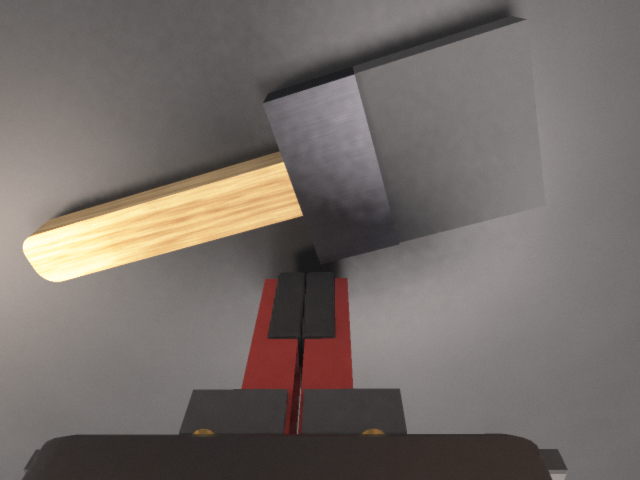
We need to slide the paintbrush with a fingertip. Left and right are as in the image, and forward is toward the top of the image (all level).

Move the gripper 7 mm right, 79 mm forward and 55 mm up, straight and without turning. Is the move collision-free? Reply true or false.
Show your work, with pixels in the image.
Path of the gripper's tip: (307, 296) to (326, 105)
Height above the table: 8 mm to 63 mm
After 9 mm, a finger hits the paintbrush at (319, 262).
Answer: false
